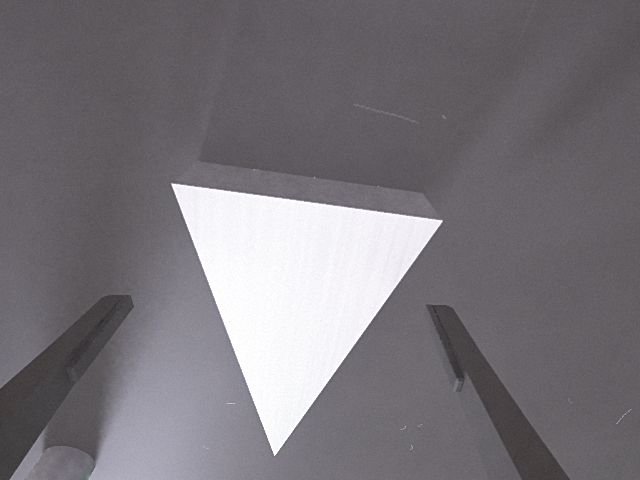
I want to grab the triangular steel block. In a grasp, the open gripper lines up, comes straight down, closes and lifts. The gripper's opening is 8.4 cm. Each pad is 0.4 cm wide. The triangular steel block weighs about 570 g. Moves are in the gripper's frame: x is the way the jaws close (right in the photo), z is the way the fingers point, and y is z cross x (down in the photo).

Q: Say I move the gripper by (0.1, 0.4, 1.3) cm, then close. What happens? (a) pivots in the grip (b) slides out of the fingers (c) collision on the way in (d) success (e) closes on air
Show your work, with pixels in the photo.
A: Open fingertips: (158, 286) and (415, 294)
Their height above the table: 0.8 cm
Way in: clear.
The fingers overlap it by 1.2 cm from their tips.
Width at the pads: 4.6 cm
Once gripped, the pads press on it about 15° from head-on.
Weight: about 570 g
Center of mass: (296, 294), 0.2 cm horizontally from the middle of where it's gripped
The pads can hold that.
Answer: d

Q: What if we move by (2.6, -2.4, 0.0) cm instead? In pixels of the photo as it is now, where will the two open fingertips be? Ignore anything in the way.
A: (215, 228) and (542, 239)

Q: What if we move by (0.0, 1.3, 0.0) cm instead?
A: (143, 333) and (417, 341)
